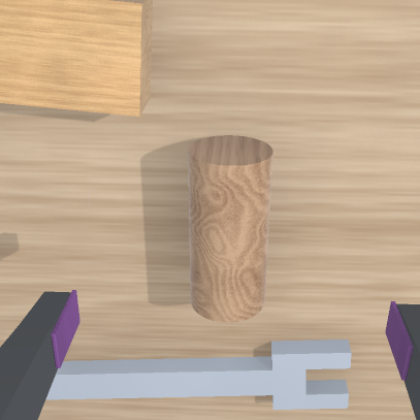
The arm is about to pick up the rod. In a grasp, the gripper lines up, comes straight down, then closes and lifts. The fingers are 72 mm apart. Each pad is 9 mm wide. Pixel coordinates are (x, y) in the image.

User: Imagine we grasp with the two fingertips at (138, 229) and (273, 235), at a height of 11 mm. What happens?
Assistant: It's held firmly, and lifts cleanly.
